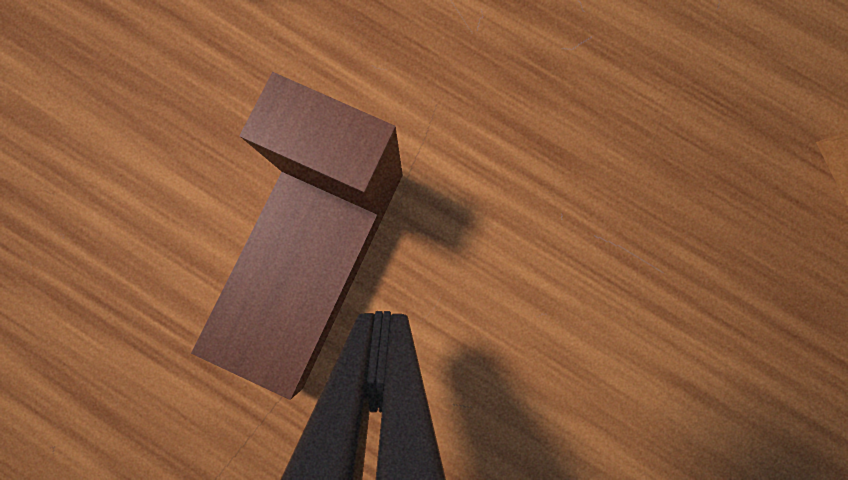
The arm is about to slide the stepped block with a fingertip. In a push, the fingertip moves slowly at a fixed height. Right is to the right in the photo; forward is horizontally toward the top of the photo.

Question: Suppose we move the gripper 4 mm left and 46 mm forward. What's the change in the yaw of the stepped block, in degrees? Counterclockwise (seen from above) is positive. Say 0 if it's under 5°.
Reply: 16

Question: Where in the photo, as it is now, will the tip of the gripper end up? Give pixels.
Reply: (370, 170)

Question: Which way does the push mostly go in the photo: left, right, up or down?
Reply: up
